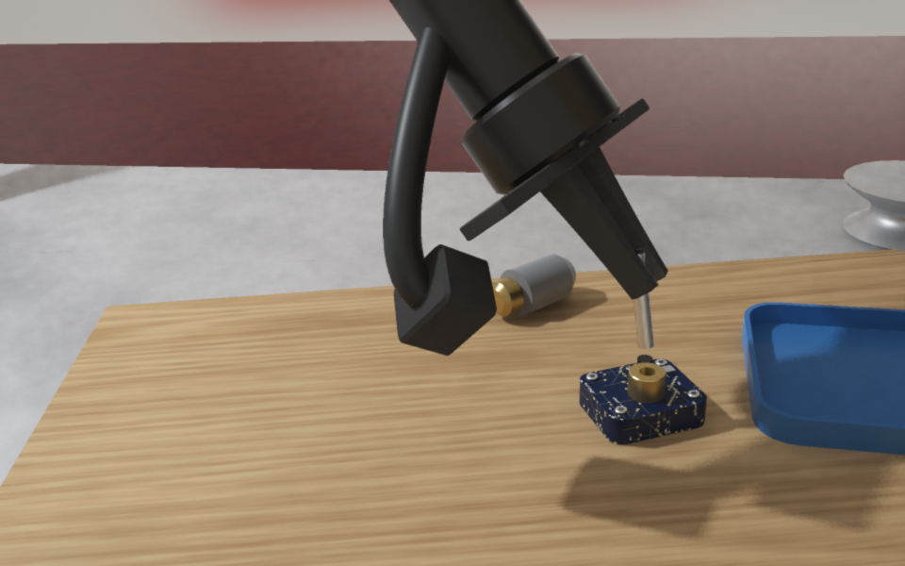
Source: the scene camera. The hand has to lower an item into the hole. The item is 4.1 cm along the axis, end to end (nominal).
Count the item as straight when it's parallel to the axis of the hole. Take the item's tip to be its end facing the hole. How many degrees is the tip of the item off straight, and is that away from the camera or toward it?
6.4°, toward the camera
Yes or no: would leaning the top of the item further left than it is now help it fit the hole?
no
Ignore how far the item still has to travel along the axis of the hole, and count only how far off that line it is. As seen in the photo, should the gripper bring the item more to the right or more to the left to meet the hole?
It should bring it more to the right.
